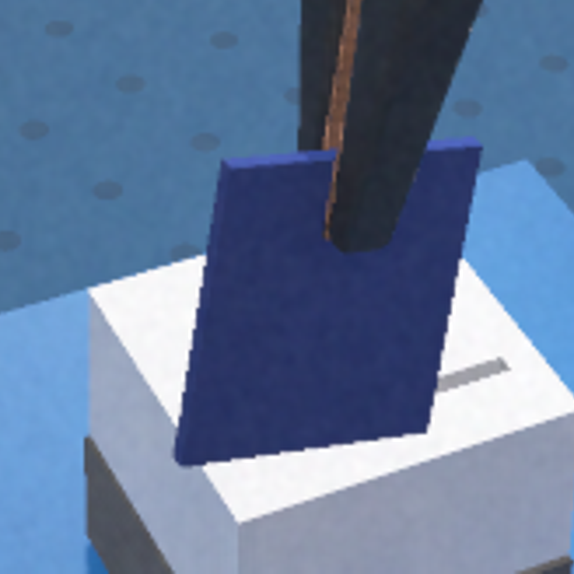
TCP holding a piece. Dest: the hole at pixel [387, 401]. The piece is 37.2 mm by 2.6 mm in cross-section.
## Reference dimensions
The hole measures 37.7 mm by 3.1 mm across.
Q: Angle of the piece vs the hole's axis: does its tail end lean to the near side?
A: no
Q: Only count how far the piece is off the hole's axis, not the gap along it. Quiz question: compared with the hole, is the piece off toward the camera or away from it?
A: Toward it
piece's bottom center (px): [302, 446]
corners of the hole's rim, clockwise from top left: [259, 434], [501, 356], [512, 370], [269, 448]
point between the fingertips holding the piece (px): [341, 230]
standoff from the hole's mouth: 7.4 mm
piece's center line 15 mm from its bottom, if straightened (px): [305, 359]
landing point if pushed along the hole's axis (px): [300, 487]
